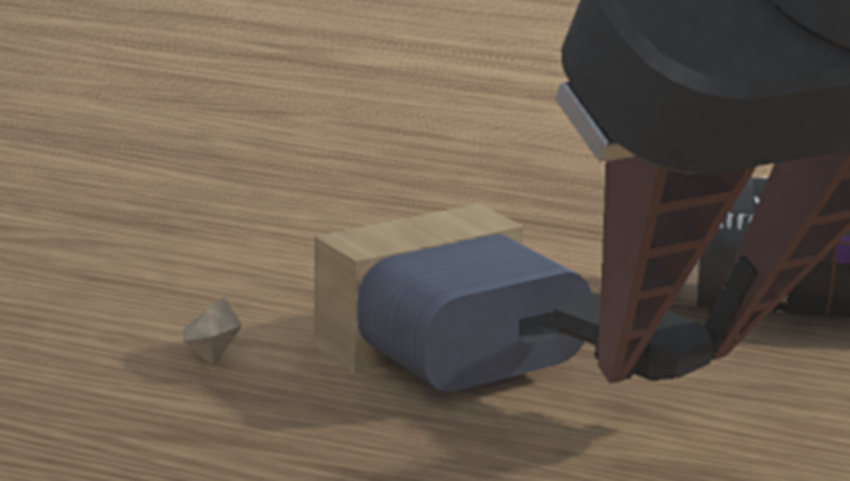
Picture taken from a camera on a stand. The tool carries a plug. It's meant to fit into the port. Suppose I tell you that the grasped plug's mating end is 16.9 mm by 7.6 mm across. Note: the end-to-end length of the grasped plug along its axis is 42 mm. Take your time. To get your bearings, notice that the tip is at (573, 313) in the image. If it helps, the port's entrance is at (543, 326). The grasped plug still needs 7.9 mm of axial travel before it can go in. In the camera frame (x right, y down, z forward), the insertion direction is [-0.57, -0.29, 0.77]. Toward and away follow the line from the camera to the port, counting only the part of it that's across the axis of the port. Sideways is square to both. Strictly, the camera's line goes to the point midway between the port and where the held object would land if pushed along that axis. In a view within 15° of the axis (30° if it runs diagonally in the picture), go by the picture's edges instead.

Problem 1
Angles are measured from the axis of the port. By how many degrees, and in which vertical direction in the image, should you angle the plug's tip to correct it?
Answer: 7° up
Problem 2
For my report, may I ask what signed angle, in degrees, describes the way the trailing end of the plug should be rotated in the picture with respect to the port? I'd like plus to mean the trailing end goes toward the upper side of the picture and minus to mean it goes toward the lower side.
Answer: -7°
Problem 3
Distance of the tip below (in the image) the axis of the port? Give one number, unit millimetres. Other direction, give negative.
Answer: -7.2
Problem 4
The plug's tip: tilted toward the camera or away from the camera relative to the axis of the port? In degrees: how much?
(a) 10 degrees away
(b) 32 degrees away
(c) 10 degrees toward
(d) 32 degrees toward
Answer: c
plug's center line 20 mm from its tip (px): (629, 334)
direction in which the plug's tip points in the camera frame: [-0.73, -0.24, 0.64]
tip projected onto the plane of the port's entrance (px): (556, 303)
